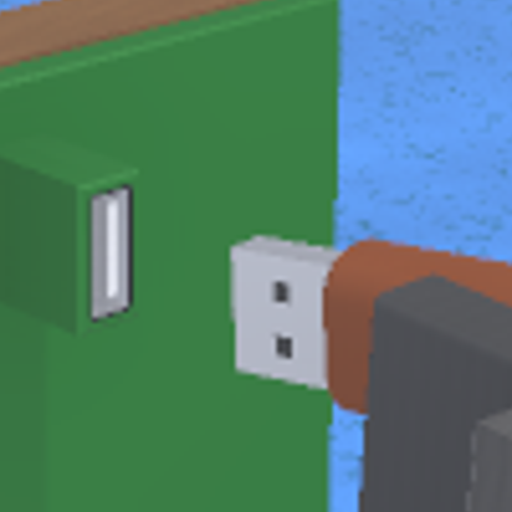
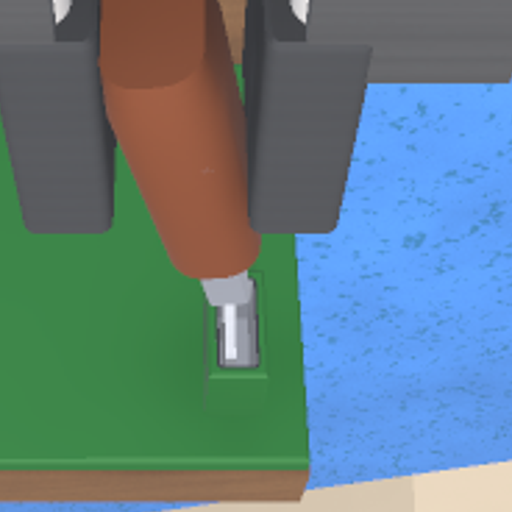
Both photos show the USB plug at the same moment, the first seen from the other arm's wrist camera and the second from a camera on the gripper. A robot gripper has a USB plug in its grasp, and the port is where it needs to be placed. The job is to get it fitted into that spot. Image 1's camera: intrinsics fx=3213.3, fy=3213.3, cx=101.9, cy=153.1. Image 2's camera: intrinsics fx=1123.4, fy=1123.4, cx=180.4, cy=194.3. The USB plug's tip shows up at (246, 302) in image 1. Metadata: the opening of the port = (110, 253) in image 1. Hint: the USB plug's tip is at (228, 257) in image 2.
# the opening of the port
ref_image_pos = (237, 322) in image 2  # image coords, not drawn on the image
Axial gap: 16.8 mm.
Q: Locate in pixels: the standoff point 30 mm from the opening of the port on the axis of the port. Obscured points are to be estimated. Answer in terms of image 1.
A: (332, 343)
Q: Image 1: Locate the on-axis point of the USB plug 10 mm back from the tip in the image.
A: (335, 320)
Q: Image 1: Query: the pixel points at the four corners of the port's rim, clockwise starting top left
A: (91, 199), (129, 187), (129, 306), (92, 318)
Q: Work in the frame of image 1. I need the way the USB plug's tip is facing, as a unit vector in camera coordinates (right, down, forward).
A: [-0.78, -0.13, 0.61]
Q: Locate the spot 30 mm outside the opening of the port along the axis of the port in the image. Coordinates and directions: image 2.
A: (253, 205)
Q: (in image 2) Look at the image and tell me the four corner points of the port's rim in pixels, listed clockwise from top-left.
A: (217, 279), (253, 279), (257, 366), (220, 366)
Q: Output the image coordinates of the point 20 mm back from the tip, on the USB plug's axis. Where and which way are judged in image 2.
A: (203, 180)
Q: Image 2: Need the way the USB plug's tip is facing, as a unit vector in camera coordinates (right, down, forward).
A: [0.16, 0.44, 0.88]
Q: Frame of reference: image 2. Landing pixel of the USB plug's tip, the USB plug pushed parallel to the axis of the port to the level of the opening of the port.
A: (221, 317)
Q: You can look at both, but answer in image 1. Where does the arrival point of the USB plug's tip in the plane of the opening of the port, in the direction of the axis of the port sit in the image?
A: (126, 254)
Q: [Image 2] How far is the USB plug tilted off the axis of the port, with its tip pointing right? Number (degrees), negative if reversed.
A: 10
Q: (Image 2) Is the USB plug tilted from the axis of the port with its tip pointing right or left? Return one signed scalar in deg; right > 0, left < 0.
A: 10
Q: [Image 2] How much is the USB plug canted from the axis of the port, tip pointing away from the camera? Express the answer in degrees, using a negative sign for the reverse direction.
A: 6
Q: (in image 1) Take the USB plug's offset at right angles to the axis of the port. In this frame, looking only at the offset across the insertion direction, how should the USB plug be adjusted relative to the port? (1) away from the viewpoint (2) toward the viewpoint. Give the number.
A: 2
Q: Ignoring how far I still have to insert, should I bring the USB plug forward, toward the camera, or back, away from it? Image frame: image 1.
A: I should bring it forward.
